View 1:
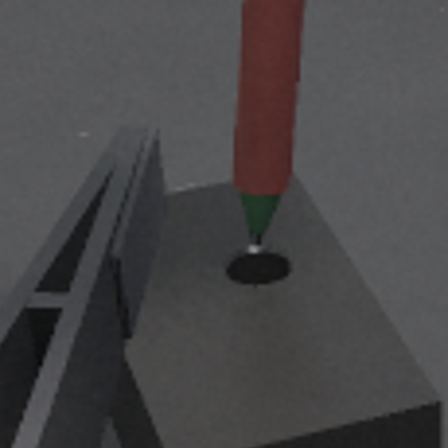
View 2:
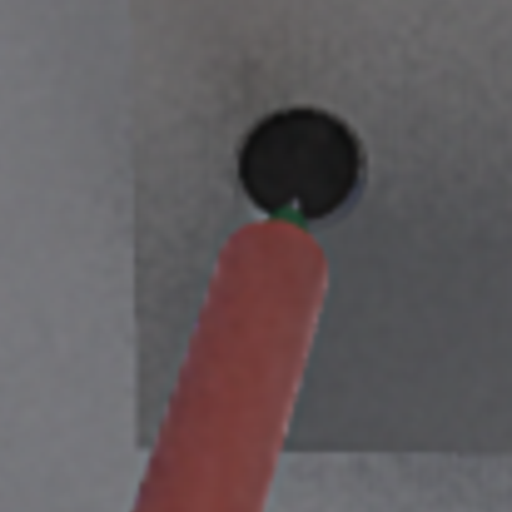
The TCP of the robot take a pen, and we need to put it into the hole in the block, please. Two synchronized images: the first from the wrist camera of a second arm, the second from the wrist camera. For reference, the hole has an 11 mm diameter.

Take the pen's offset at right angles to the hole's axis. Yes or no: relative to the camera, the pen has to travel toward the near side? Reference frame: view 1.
Yes

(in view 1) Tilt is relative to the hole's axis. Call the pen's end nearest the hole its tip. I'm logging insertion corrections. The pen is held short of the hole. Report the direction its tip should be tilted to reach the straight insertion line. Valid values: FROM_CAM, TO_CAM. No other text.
FROM_CAM

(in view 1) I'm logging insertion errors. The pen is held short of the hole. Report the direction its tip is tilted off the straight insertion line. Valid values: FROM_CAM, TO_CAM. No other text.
TO_CAM

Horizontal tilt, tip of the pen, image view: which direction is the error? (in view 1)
Left

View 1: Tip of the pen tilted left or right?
Left
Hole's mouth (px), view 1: [258, 265]
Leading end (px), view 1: [256, 246]
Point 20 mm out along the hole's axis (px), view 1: [250, 163]
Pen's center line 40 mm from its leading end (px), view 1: [271, 31]
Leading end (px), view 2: [293, 205]
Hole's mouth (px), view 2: [298, 171]
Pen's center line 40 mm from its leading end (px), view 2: [221, 436]
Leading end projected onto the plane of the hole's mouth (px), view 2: [293, 193]
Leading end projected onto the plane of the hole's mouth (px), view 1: [257, 258]

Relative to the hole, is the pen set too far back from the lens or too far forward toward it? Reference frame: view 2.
Too far back from the lens, 2.2 mm.

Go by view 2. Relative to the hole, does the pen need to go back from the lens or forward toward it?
Forward toward the lens, 2.2 mm.
